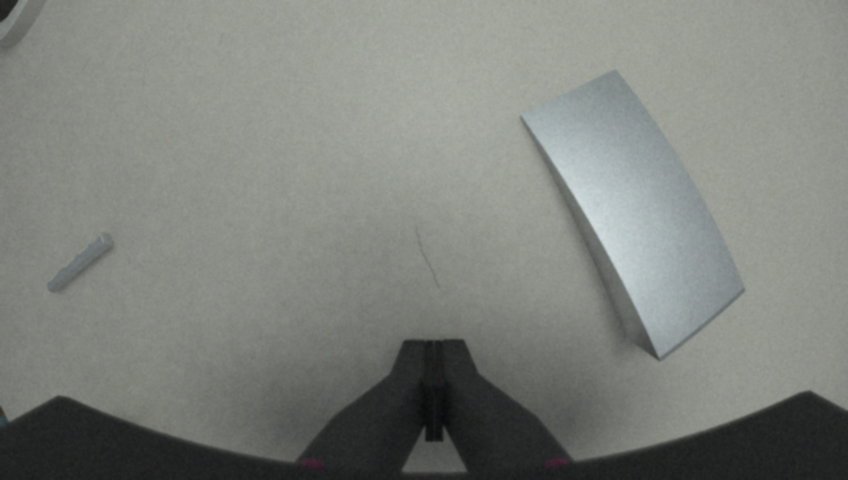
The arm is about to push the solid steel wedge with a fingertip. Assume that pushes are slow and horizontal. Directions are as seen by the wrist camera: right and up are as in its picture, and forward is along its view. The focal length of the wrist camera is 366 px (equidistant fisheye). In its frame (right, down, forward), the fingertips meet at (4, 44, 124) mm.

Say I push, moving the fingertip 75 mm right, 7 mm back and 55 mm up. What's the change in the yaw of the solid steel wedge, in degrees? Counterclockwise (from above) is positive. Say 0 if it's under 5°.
-31

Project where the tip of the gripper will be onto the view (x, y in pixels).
(637, 208)

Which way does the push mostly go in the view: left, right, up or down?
right
